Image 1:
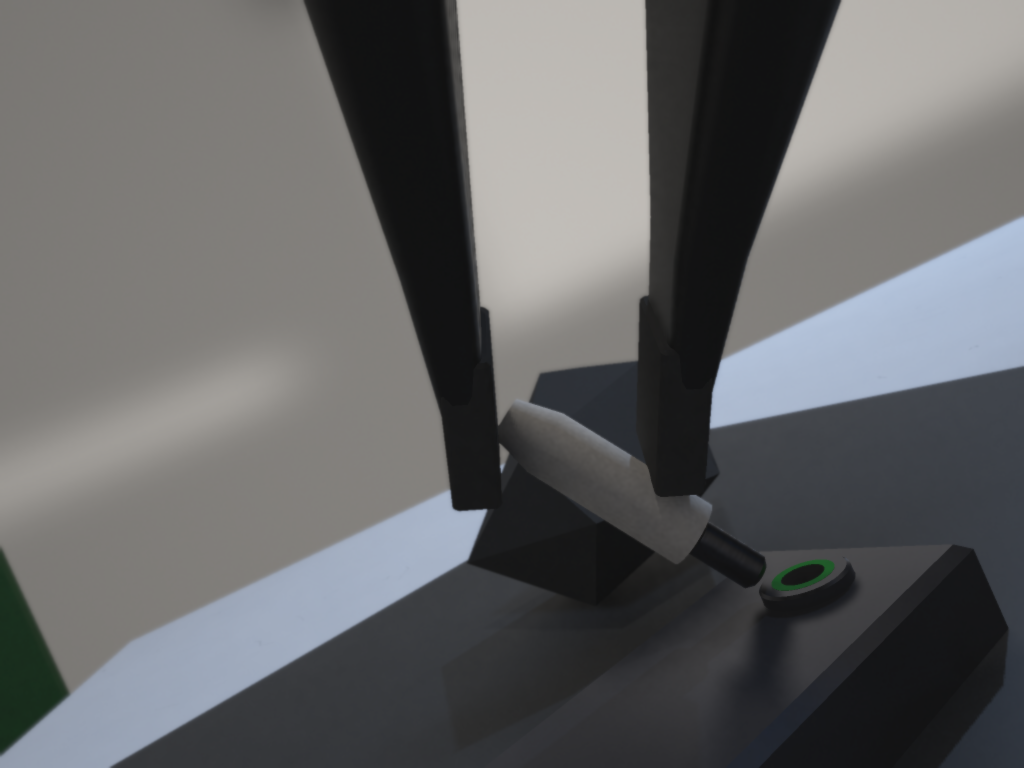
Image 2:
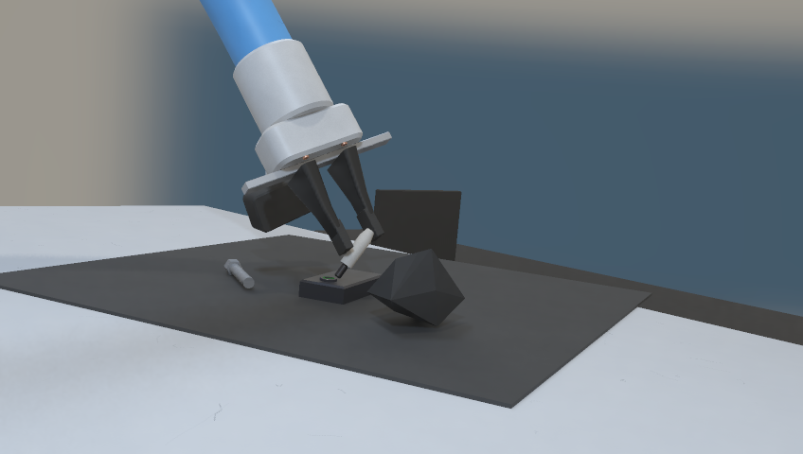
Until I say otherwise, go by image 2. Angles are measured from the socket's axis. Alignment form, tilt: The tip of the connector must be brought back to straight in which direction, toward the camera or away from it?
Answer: The tip must be brought back 15° away from the camera.
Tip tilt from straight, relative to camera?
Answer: 15° toward the camera.
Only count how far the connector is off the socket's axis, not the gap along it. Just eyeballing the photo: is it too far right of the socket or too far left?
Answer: It's too far right.
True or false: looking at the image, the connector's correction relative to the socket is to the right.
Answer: False
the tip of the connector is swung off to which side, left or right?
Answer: left
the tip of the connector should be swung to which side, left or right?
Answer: right
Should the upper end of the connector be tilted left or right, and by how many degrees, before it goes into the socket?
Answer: Left, 31 degrees
